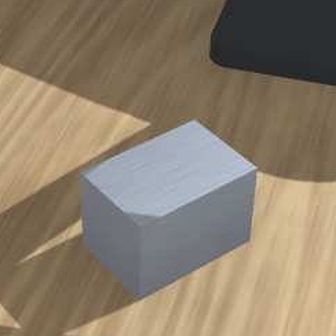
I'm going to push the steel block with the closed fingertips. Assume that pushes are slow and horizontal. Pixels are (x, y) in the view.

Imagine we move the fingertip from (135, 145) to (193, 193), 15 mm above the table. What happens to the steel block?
It slides, and turns clockwise by about 30° (seen from above).

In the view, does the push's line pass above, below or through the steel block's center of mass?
Above it

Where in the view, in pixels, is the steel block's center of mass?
(167, 207)

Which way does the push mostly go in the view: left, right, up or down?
right
